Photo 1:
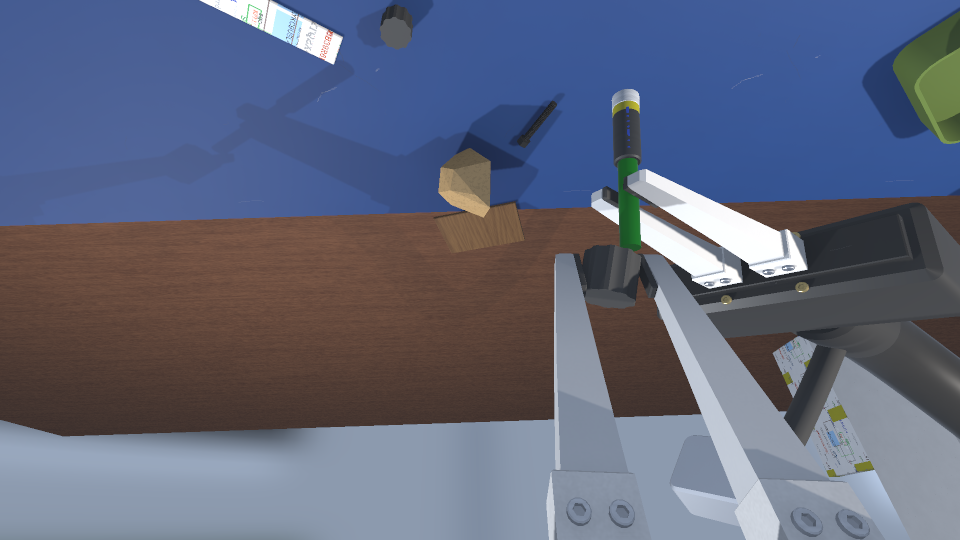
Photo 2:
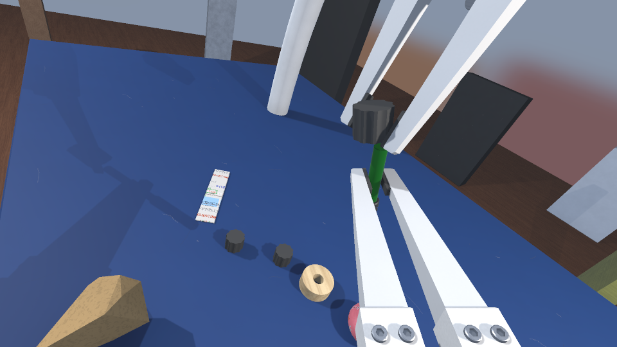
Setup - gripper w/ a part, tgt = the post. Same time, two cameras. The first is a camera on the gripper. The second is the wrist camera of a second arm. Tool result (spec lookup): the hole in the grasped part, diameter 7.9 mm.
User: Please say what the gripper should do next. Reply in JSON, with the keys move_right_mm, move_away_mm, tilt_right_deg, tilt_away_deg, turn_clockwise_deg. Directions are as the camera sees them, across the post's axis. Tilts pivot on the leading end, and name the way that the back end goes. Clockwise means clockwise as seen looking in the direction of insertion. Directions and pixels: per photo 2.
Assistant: {"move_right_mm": 5.7, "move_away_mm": -3.2, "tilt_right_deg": 7, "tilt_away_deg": -6, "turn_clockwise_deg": 0}
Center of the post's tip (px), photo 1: (630, 247)
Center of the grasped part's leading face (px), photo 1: (612, 256)
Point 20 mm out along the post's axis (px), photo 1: (632, 299)
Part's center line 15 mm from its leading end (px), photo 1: (606, 294)
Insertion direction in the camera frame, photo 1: [0.09, -0.94, 0.33]
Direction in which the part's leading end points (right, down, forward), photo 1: [0.24, -0.91, 0.33]
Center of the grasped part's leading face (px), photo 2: (371, 136)
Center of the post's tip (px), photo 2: (381, 147)
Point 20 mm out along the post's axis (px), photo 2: (388, 111)
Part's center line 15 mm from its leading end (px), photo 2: (373, 108)
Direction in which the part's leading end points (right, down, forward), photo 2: [0.08, 0.86, 0.50]
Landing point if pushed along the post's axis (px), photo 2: (370, 142)
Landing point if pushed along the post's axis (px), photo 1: (612, 247)
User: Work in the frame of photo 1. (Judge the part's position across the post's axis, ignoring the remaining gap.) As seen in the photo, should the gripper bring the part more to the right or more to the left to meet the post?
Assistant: It should bring it more to the right.
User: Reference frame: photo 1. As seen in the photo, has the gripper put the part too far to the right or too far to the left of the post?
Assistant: It has put it too far to the left.
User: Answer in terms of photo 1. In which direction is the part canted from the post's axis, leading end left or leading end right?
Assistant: Right
